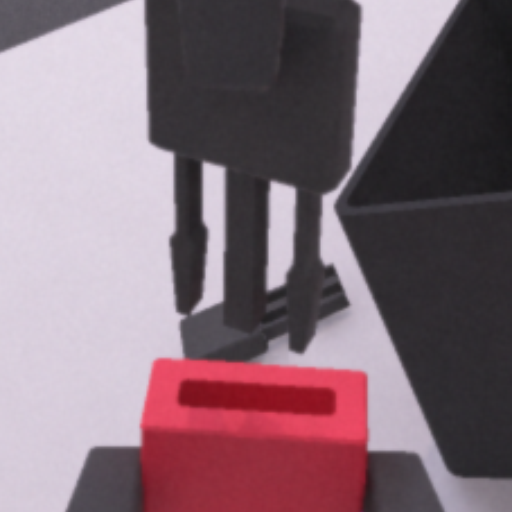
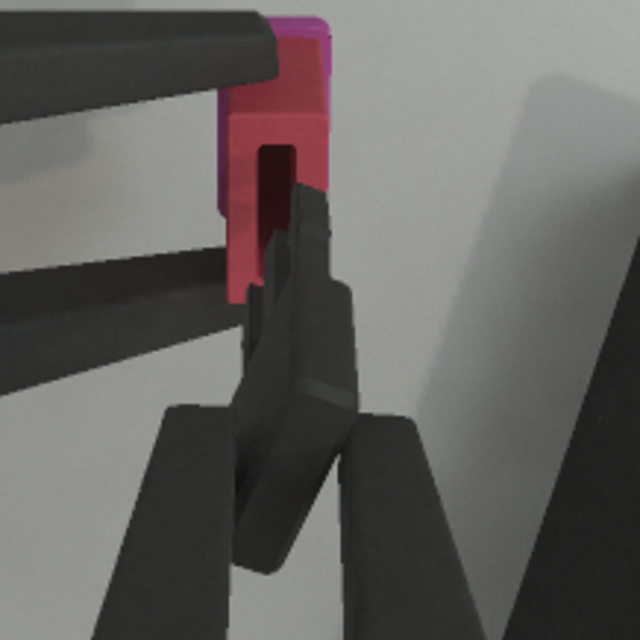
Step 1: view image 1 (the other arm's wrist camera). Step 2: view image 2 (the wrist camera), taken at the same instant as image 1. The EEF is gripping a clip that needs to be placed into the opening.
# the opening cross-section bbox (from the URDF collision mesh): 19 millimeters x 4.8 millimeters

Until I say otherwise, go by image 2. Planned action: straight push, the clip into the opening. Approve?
Not yet. Turn the clip 21° counterclockwise, as seen from its back end. Move the clip 1 mm left and 2 mm away from the camera. Then push it straight in.
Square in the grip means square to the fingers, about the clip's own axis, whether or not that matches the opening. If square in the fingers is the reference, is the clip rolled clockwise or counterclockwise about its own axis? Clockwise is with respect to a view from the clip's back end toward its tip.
Clockwise
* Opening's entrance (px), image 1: x=256, y=397
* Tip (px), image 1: x=244, y=322
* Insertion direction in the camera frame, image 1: [-0.01, 0.88, 0.47]
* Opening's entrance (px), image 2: x=276, y=212
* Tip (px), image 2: x=285, y=244
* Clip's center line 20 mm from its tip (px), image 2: x=285, y=341
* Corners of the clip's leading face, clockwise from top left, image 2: x=295, y=181, x=328, y=192, x=275, y=305, x=244, y=294
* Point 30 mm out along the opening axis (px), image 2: x=280, y=352
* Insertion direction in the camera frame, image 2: [0.00, -0.33, 0.94]
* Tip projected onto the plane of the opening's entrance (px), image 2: x=284, y=200
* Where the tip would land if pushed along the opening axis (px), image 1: x=243, y=390
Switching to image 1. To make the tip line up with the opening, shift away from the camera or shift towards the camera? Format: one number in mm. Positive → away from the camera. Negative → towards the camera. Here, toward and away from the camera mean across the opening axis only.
-1
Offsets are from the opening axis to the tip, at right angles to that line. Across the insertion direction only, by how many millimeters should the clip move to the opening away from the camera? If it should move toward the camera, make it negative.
-1 mm
